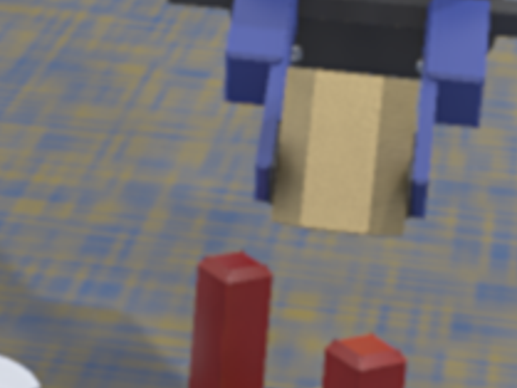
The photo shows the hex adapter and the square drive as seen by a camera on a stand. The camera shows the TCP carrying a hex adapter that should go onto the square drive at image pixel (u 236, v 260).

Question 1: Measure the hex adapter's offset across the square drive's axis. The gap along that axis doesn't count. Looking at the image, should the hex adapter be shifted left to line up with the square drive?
Yes

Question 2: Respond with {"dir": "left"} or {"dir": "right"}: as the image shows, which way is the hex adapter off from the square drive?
{"dir": "right"}

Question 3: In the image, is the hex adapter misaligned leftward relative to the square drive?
No

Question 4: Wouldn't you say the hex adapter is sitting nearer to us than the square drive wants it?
No

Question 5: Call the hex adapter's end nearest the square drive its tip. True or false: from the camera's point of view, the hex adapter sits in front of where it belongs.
False

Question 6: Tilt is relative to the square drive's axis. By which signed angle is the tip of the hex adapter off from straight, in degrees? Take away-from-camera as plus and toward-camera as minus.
-18°

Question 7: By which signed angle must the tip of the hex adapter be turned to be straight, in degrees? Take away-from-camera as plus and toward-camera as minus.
+18°
